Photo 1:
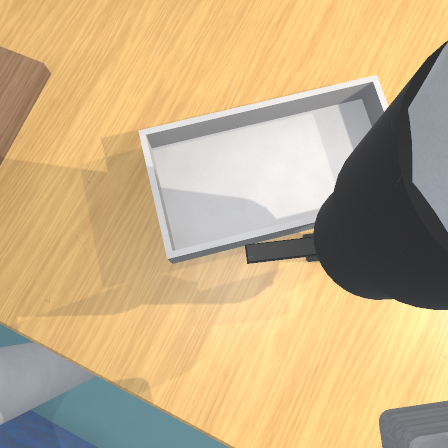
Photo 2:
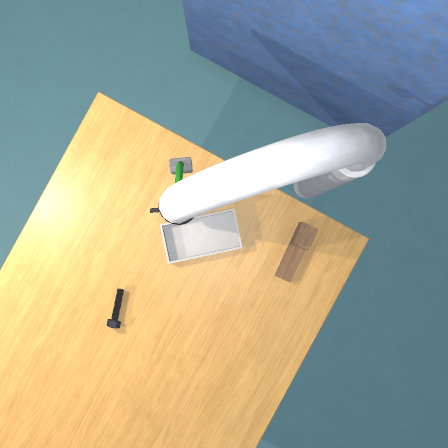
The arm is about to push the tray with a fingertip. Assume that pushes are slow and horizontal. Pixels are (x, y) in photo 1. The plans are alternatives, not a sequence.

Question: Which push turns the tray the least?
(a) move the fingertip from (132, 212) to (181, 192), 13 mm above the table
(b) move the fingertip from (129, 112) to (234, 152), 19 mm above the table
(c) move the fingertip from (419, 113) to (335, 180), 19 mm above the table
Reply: (a)
